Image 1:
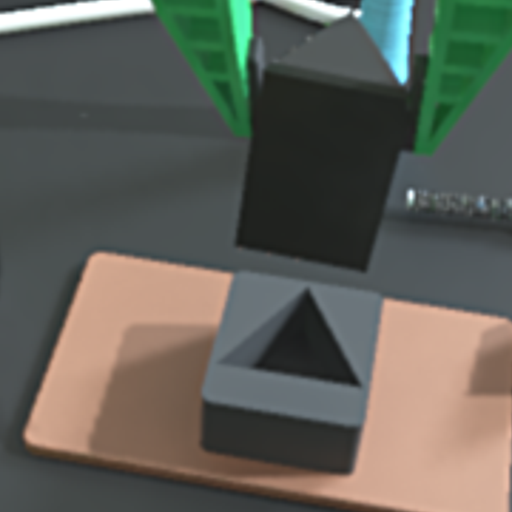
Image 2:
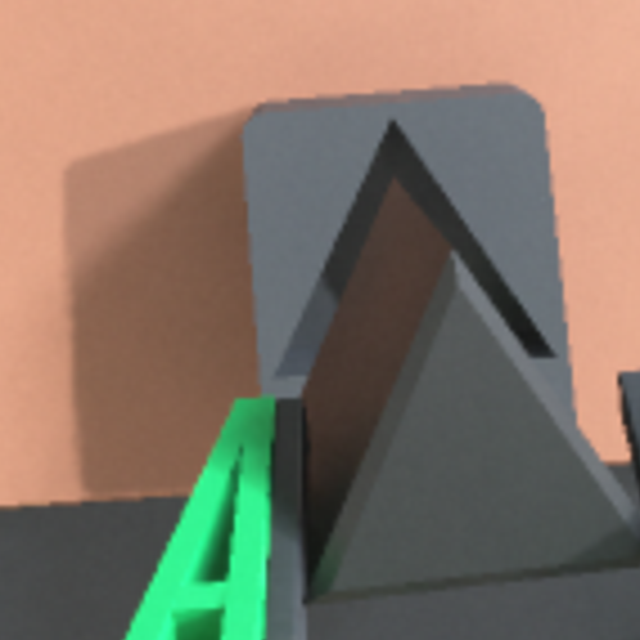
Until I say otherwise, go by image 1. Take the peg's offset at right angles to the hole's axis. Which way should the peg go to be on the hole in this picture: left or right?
right
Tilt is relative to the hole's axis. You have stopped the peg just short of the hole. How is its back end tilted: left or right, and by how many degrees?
Right, 4°
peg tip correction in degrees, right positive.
4
